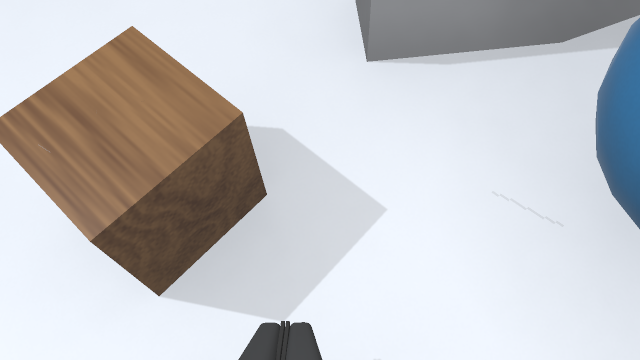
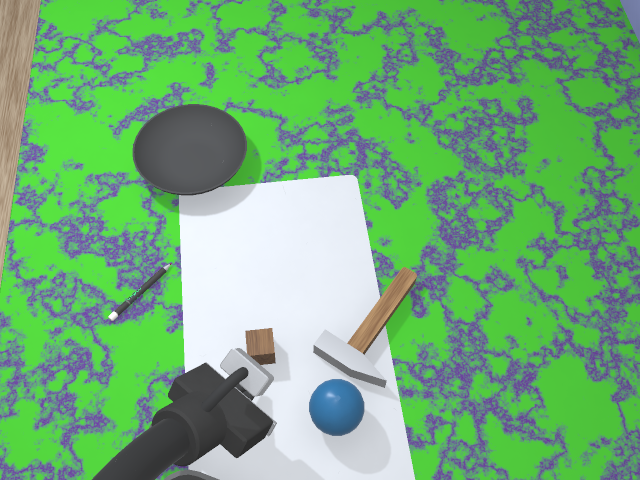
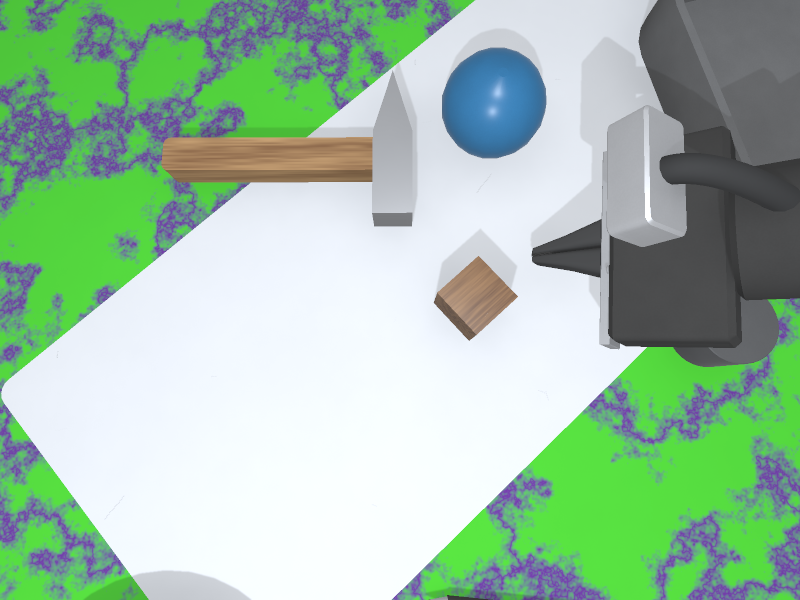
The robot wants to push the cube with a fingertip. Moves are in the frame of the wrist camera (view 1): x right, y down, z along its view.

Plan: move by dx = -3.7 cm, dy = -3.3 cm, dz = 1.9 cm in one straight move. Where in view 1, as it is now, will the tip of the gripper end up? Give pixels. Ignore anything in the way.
(135, 177)

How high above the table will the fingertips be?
1.8 cm

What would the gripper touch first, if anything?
The cube

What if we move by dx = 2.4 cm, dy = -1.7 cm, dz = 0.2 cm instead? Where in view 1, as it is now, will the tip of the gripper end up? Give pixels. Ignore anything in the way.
(407, 255)

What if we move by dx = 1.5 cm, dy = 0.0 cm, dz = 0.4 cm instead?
(360, 337)

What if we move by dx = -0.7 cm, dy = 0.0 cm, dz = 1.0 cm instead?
(257, 327)
